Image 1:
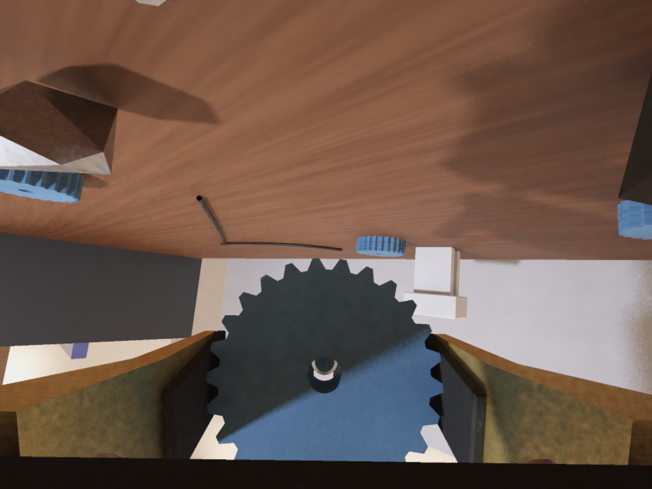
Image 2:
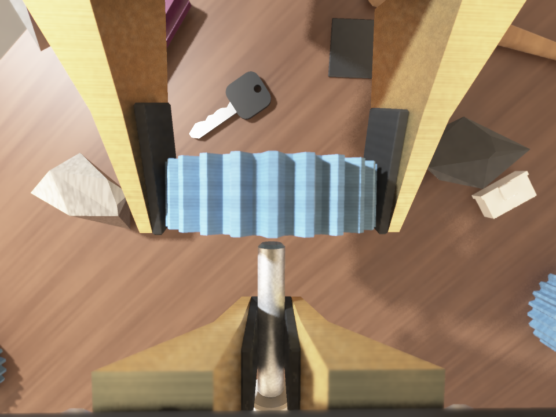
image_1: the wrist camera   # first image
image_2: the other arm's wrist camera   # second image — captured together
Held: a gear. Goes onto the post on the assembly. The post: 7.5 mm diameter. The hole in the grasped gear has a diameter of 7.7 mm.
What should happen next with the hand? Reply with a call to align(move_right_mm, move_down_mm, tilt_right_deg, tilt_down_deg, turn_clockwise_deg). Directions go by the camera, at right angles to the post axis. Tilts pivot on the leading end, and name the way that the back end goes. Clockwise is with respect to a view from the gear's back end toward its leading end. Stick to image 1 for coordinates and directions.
align(0.0, -0.1, 0, 1, 0)
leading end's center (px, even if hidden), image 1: x=324, y=365
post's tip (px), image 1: x=324, y=361
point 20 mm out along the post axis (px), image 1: x=324, y=374
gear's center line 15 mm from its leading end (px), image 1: x=324, y=374
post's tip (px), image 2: x=271, y=243
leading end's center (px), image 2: x=271, y=222
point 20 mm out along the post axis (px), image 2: x=271, y=168
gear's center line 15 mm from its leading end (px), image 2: x=272, y=167
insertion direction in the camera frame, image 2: [-0.01, 1.00, 0.06]
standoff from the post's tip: 5.5 mm
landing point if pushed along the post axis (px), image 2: x=271, y=243
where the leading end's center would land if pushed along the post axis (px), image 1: x=324, y=362
